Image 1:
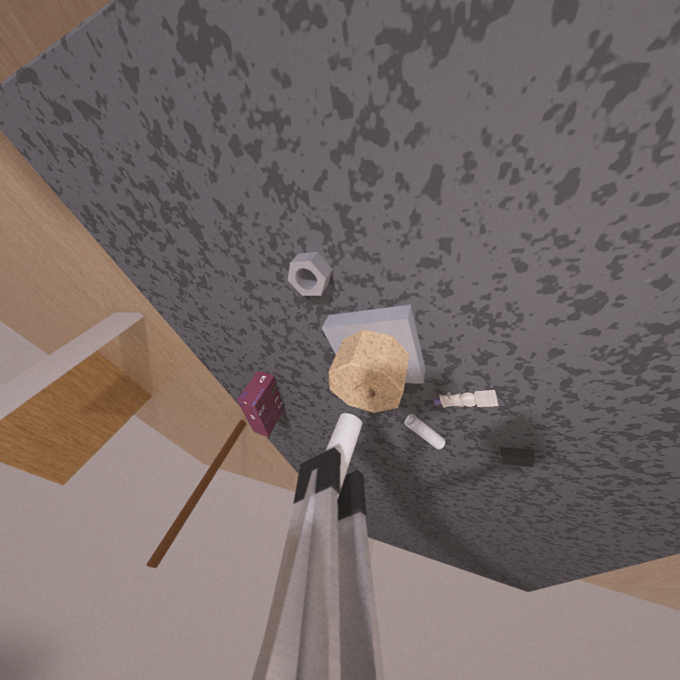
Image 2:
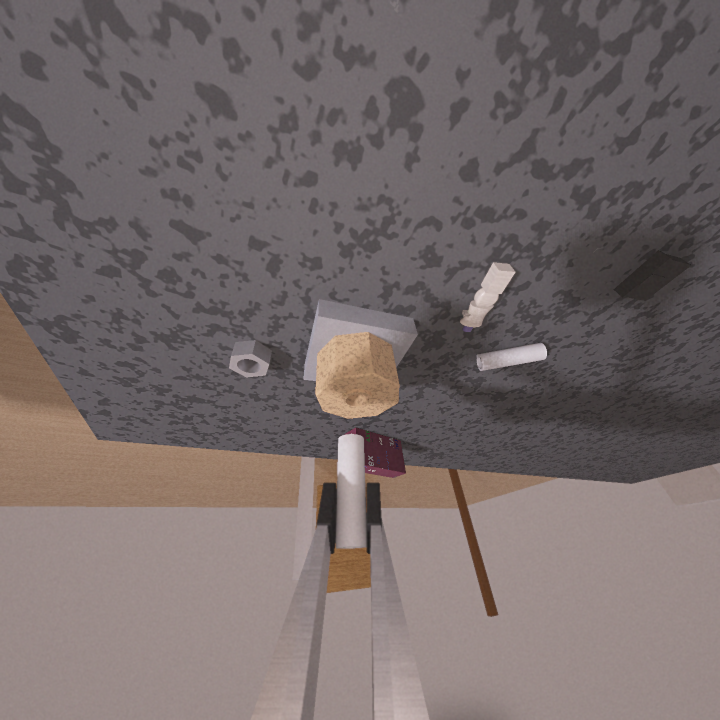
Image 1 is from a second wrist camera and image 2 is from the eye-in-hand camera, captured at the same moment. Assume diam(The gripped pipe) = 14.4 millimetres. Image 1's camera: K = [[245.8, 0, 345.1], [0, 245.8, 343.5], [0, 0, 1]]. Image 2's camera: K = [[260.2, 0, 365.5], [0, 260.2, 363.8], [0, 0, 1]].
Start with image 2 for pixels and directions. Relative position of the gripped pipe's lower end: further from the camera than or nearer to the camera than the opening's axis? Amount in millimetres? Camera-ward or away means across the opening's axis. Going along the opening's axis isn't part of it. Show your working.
Image 2: tip at (351, 439), opening at (357, 400)
Image 1: tip at (350, 420), opening at (364, 391)
Let g be the gap along the axis, d the offset away from image 2's camera, and s the offset to the right in image 2
s ≈ -5.0 mm
In image 2 it looks 21.4 mm out along the axis: 0.86 g + 0.51 d + 0.01 s = 21.4
In image 1 it looks -3.3 mm across the axis (right is positive): -0.71 d + 0.7 s = -3.3
Solving: g = 25.1 mm, d = -0.3 mm
Final answer: nearer, 0.3 mm
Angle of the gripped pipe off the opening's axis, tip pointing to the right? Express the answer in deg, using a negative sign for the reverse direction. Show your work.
Tip at (351, 439)
50 mm back along its center line: (351, 546)
If it were straight, that would be at (355, 545)
The difference has a component of 4.6 px to the left
At about 2.22 px/mm, that's 4.6 / 2.22 = 2.1 mm
Its tail end leans asin(2.1 / 50) = 2° that way, so its tip points to the right
Final answer: 2
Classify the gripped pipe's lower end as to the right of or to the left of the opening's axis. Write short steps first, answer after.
Tip at (351, 439), opening at (357, 400)
Gap along the axis ≈ 25.1 mm
Pushed straight in, it lands at (349, 400)
Its miss has a component of 7.9 px to the left
Scale that way ≈ 1.59 px/mm
Offset = 7.9 / 1.59 = 5.0 mm
Final answer: left
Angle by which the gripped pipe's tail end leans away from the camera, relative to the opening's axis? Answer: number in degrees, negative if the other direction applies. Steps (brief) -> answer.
If it were straight, the gripped pipe would be seen about 67° from end-on
It's seen about 69° from end-on
Its tail end leans 69 - 67 = 2° further from the camera, so its tip points nearer to the camera
Final answer: 2
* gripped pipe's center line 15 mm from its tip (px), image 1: (342, 443)
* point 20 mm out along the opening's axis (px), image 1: (357, 417)
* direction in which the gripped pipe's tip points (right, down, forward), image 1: [0.34, -0.66, 0.67]
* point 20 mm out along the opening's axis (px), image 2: (359, 430)
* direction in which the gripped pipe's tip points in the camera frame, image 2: [-0.04, -0.80, 0.60]
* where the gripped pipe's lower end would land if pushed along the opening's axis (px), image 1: (361, 387)
